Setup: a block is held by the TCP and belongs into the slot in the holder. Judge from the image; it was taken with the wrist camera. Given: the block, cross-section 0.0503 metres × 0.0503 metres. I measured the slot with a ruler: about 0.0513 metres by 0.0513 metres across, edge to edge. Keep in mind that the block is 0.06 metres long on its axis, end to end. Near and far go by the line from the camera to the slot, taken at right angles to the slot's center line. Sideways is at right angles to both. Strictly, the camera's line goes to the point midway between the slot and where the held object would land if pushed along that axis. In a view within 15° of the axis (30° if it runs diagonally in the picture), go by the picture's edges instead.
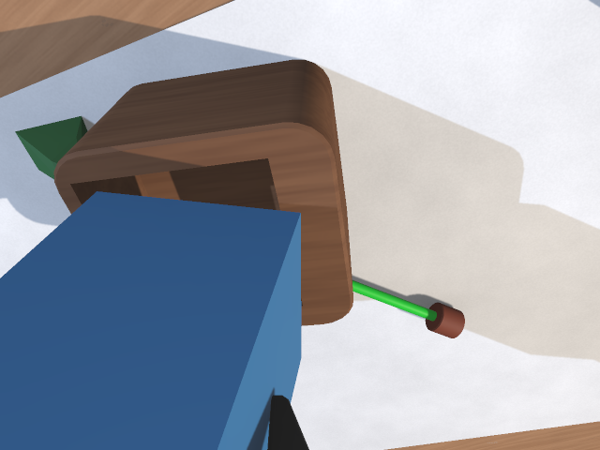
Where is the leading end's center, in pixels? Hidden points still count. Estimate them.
[208, 281]
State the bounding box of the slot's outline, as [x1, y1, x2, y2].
[70, 158, 302, 319]
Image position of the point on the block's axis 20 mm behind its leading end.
[176, 340]
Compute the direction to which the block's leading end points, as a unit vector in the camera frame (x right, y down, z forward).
[0.19, -0.57, 0.80]
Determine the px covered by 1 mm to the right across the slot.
3.7
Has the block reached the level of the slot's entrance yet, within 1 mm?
No
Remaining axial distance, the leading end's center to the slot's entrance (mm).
9.2 mm
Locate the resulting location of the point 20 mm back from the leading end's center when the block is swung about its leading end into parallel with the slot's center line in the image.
[190, 343]
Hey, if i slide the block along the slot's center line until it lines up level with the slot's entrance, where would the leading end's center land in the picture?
[215, 258]
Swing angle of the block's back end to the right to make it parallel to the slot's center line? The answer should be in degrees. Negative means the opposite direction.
9
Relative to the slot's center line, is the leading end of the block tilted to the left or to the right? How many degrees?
9° right
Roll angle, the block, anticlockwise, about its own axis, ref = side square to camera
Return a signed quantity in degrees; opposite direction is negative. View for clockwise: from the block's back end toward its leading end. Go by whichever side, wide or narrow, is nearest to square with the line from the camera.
27
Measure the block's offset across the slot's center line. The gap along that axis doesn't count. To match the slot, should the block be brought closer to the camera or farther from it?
Closer
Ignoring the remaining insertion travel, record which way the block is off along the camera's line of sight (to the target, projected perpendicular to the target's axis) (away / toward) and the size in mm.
Away, 1.0 mm
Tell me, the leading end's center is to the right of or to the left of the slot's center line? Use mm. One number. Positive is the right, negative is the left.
5.3
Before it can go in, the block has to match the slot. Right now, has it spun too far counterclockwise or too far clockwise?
clockwise
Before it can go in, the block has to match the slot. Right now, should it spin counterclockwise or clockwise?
counterclockwise
